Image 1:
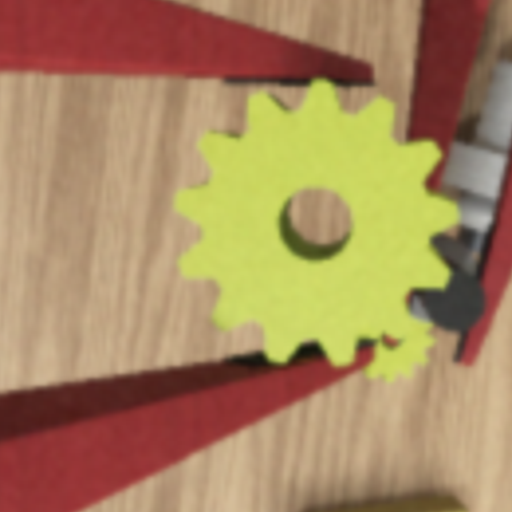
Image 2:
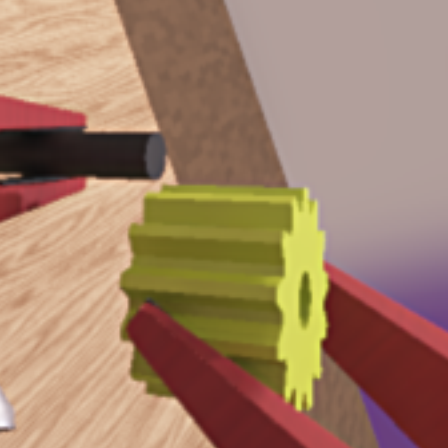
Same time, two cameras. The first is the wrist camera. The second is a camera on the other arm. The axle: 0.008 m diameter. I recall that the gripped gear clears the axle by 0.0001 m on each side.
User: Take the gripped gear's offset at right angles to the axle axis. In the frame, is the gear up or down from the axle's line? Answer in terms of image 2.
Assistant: It's down from the line in the frame.
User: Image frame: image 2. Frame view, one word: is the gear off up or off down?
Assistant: down
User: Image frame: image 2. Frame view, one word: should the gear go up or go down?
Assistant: up
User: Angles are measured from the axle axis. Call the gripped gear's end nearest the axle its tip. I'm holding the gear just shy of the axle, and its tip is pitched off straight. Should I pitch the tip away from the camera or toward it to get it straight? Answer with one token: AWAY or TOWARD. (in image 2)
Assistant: AWAY
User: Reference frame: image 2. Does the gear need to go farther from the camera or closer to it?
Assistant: Farther from the camera, by 4 mm.
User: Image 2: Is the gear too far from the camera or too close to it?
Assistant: Too close to the camera, by 4 mm.
